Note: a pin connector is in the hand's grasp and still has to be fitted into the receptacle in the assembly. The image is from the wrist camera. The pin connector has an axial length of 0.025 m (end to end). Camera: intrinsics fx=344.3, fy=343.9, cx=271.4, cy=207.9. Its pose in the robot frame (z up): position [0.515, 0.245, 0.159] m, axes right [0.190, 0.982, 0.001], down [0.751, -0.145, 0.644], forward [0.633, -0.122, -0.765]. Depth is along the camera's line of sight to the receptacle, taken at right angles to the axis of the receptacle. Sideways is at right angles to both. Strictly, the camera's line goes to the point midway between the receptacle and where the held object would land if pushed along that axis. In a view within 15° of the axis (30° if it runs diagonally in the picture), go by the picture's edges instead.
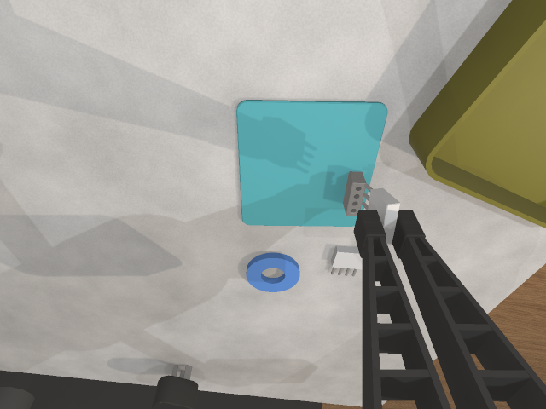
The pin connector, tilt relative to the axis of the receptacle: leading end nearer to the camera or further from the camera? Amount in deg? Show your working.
Leading end at [363, 199]
20 mm back along its center line: [383, 219]
If it were straight, that would be at [372, 226]
The difference has a component of 2.7 px nearer to the camera
At about 1.57 px/mm, that's 2.7 / 1.57 = 1.7 mm
Its back end leans asin(1.7 / 20) = 5° that way, so its leading end points further from the camera
=> further, 5 degrees
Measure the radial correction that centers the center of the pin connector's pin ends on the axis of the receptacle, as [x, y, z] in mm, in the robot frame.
[9.7, -2.1, 0.0]
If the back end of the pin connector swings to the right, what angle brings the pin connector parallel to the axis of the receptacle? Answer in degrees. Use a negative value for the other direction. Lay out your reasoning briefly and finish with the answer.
Leading end at [363, 199]
20 mm back along its center line: [383, 219]
If it were straight, that would be at [372, 226]
The difference has a component of 12.7 px to the right
At about 2.3 px/mm, that's 12.7 / 2.3 = 5.5 mm
Its back end leans asin(5.5 / 20) = 16° that way, so its leading end points to the left
=> -16
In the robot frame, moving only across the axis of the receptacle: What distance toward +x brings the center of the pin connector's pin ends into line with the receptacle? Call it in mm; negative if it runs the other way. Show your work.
Move to the right ≈ -4.0 mm, along [-0.20, 0.98, 0.00]
Move further from the camera ≈ 9.1 mm, along [0.98, 0.20, 0.00]
x: -4.0 × -0.2 + 9.1 × 0.98 = 9.7 mm
=> 9.7
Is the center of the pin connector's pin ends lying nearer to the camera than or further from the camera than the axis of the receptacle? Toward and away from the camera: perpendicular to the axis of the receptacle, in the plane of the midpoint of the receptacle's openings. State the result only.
nearer
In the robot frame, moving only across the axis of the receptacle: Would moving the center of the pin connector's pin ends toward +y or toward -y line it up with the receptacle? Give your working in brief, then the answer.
Move to the right ≈ -4.0 mm, along [-0.20, 0.98, 0.00]
Move further from the camera ≈ 9.1 mm, along [0.98, 0.20, 0.00]
y: -4.0 × 0.98 + 9.1 × 0.2 = -2.1 mm
=> -y
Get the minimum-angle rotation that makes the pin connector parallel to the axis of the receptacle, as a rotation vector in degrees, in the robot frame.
[15, 8, 0]
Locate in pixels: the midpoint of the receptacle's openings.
[356, 200]
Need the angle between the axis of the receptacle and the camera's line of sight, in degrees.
41 degrees
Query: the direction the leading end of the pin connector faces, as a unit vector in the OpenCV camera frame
[-0.22, -0.48, 0.85]
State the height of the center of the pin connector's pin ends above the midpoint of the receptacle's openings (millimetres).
11.2 mm
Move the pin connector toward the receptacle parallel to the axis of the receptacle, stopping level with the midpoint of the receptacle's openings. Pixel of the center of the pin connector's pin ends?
[359, 185]
